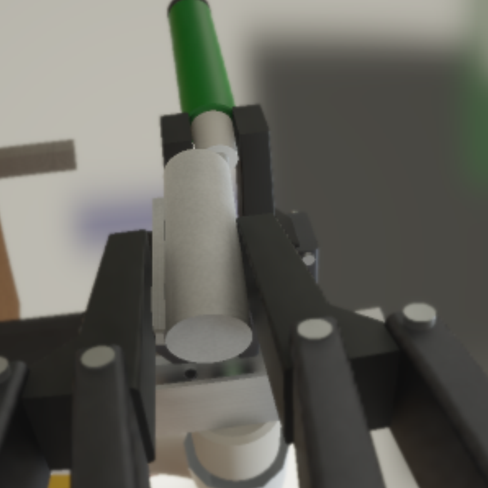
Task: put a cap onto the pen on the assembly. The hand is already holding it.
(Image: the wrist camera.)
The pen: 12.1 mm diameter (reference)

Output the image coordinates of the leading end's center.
[196, 174]
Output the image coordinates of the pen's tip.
[222, 185]
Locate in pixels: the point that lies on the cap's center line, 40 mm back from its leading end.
[206, 309]
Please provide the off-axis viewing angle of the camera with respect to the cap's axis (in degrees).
40 deg
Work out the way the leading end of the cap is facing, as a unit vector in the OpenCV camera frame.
[-0.05, -0.75, 0.67]
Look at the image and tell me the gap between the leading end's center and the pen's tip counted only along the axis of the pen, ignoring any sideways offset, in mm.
5.0 mm
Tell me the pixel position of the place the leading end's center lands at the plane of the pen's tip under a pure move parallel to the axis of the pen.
[194, 160]
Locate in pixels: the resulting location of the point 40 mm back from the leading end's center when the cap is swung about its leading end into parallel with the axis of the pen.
[217, 317]
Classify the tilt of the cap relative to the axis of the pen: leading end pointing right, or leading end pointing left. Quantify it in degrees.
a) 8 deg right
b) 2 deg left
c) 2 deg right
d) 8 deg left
c
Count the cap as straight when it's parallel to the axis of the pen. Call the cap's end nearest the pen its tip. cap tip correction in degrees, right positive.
-2
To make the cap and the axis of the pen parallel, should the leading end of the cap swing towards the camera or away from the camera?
towards
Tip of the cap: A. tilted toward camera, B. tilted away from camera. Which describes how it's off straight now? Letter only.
B
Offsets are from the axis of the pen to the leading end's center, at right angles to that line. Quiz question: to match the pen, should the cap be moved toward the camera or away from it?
Away from it
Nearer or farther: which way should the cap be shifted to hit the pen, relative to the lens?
Farther
